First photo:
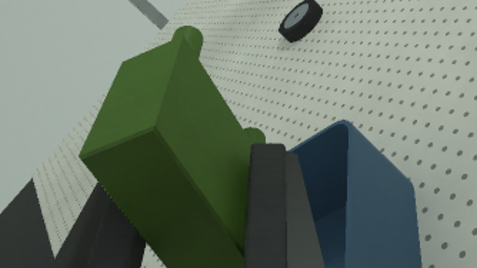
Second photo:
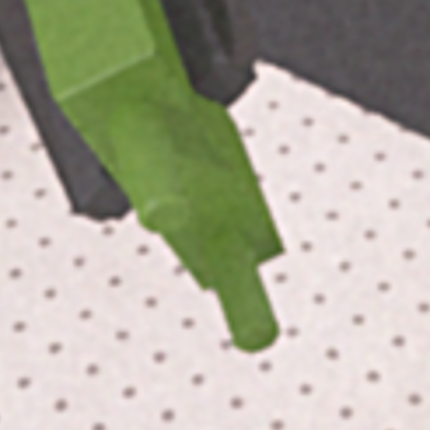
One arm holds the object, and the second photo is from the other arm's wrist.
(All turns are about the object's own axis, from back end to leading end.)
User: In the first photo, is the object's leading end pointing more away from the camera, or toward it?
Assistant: Away
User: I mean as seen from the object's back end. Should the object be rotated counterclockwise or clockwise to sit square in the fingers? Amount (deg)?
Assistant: 26 deg clockwise
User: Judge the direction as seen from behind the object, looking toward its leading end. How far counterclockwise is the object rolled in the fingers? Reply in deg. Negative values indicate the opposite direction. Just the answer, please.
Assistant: +26
